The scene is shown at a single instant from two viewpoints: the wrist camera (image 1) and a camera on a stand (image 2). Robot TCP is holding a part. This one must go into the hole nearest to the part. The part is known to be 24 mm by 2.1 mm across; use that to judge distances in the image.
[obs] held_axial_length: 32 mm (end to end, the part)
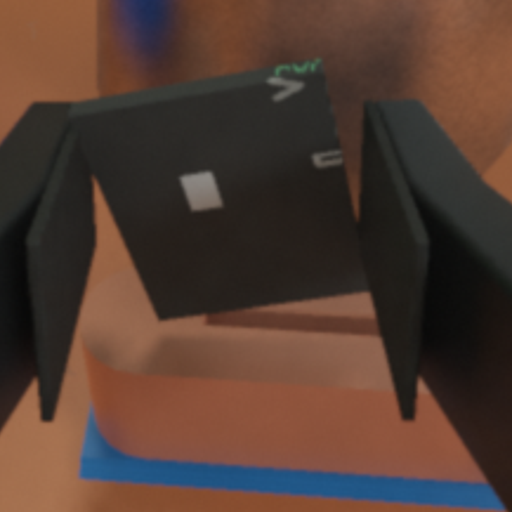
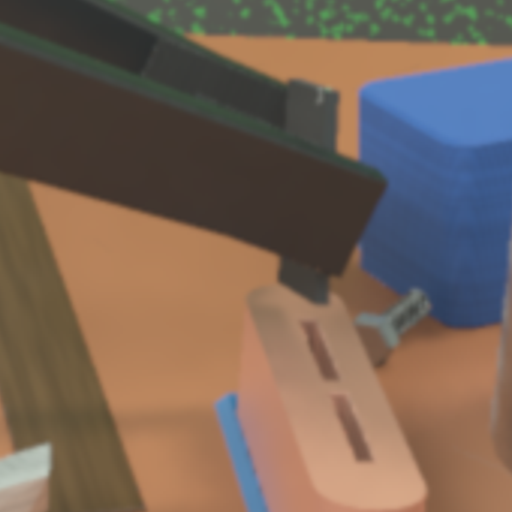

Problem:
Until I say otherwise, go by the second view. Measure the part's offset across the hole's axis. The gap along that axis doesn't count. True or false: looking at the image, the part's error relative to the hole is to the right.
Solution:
False
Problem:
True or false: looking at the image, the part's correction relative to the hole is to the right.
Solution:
True
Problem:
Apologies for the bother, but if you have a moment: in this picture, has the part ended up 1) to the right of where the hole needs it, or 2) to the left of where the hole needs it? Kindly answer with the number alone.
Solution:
2
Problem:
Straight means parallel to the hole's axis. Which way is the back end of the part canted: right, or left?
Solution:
It's canted left.
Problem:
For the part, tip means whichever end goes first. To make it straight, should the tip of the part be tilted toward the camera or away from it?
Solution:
The tip should be tilted 13° away from the camera.
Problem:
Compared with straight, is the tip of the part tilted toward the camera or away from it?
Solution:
The tip is tilted 13° toward the camera.
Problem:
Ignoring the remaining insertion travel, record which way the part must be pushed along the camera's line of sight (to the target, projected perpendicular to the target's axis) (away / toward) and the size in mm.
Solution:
Toward, 4.8 mm
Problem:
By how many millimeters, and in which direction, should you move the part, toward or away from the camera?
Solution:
4.8 mm toward the camera
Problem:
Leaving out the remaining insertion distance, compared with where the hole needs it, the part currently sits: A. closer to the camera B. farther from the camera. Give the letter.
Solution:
B
